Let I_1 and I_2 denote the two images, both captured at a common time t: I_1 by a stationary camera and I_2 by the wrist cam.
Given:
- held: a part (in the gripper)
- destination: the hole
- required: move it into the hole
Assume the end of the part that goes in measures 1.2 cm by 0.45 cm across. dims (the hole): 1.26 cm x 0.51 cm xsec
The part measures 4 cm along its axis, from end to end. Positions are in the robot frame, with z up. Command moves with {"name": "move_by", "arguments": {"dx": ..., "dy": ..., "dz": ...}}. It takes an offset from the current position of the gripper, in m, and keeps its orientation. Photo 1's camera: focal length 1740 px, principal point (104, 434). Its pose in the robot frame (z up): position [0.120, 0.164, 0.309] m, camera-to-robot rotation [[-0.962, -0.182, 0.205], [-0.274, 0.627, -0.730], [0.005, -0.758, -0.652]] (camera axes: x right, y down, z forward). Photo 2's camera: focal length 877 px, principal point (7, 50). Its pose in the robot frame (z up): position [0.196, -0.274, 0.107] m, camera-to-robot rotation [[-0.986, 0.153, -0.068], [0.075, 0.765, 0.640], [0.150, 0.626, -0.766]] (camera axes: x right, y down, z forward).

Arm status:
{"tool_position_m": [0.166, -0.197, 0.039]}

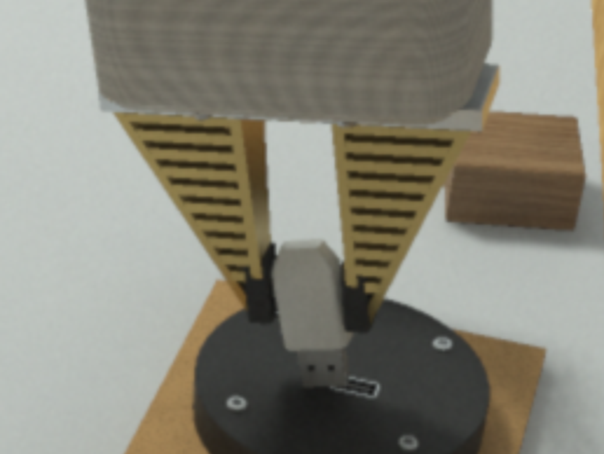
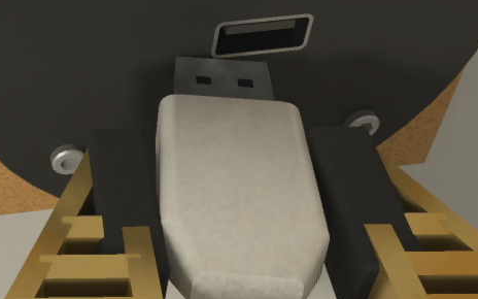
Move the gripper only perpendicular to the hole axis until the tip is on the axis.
{"name": "move_by", "arguments": {"dx": -0.006, "dy": -0.003, "dz": 0.000}}
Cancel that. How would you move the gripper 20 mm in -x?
{"name": "move_by", "arguments": {"dx": -0.020, "dy": 0.000, "dz": 0.000}}
